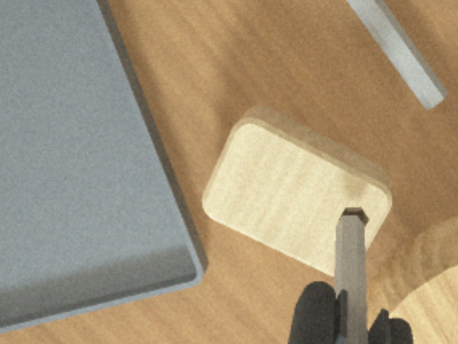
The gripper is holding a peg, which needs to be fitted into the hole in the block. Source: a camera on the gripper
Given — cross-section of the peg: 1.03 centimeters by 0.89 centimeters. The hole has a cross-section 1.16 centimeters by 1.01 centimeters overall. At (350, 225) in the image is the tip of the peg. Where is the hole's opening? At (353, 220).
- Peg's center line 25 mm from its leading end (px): (350, 269)
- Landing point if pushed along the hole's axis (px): (350, 218)
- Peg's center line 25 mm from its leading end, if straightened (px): (349, 251)
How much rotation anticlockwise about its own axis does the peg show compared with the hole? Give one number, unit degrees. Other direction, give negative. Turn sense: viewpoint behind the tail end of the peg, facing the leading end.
0
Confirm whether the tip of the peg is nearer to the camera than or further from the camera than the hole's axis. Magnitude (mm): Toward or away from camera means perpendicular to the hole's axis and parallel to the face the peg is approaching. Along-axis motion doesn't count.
Nearer, 0.7 mm
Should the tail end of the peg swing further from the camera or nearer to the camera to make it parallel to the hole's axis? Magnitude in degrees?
Nearer, 15°
